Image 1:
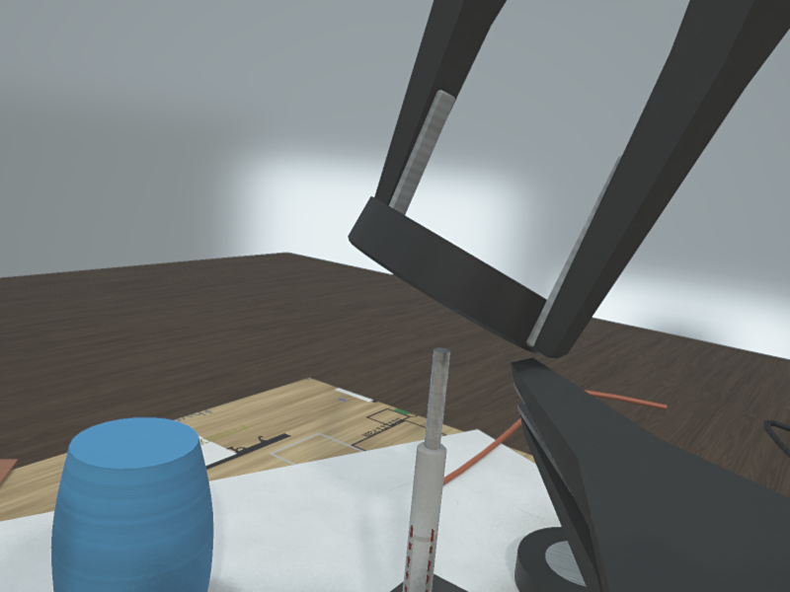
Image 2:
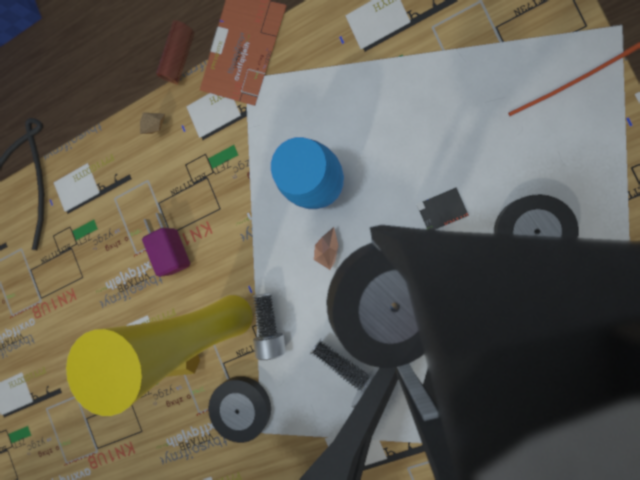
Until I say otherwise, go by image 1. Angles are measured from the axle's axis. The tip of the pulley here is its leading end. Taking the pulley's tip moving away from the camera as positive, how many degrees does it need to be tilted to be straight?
7°

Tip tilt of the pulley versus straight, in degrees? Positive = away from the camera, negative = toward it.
-7°

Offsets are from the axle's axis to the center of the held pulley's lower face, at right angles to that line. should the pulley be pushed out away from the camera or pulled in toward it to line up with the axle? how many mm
pulled in toward the camera, 2 mm

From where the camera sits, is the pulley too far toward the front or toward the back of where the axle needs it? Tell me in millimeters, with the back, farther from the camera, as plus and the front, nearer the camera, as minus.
+2 mm

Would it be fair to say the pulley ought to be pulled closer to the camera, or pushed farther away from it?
pulled

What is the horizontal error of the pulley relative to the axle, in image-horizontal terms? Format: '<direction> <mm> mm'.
left 1 mm

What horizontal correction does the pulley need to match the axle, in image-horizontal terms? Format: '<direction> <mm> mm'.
right 1 mm

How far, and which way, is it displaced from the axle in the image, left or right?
1 mm left

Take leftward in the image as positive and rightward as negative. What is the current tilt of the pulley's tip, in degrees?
25°

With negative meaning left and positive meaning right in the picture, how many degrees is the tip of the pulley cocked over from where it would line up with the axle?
-25°
